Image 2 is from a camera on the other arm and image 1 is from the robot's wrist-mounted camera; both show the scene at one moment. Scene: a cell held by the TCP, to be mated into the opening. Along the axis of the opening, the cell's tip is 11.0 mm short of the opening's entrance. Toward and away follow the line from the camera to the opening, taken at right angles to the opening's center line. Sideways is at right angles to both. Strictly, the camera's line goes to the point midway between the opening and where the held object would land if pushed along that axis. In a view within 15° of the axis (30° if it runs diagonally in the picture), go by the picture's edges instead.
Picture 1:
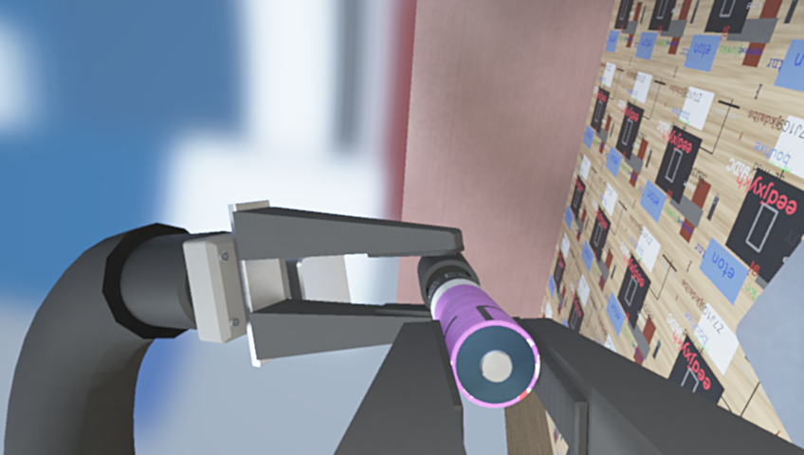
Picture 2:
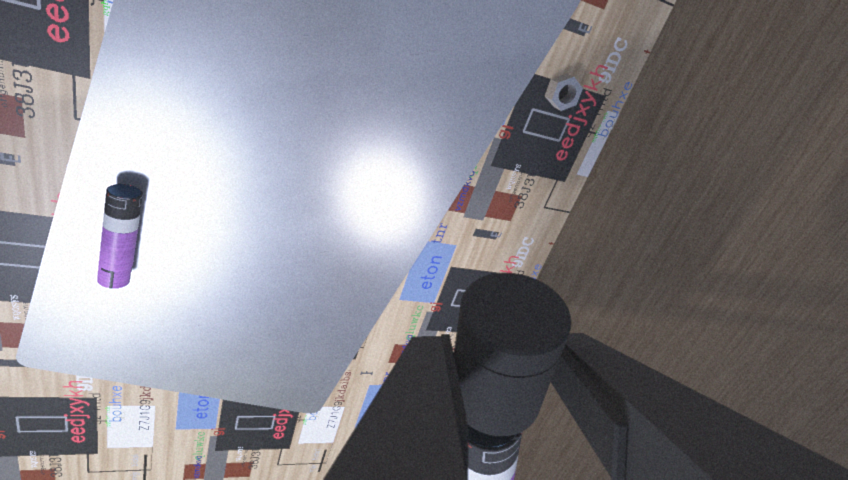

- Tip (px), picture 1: (454, 298)
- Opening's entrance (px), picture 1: (450, 289)
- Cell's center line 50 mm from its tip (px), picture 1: (481, 342)
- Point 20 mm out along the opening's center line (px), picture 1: (457, 306)
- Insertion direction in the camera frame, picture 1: [0.01, -0.14, 0.99]
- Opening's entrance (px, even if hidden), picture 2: (494, 392)
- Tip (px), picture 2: (488, 415)
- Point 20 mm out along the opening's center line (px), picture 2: (484, 433)
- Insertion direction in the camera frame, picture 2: [0.04, -0.77, -0.63]
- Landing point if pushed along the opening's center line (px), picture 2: (494, 392)
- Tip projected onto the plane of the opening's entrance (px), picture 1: (450, 289)
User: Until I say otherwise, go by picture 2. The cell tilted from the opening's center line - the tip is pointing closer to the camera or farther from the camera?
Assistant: Closer
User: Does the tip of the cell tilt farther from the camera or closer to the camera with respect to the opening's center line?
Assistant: Closer
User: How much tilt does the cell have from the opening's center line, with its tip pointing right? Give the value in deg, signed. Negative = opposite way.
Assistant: -5
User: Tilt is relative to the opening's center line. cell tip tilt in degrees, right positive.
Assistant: -5
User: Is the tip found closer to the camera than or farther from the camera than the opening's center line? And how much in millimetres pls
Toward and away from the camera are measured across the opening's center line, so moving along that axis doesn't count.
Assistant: 0 mm
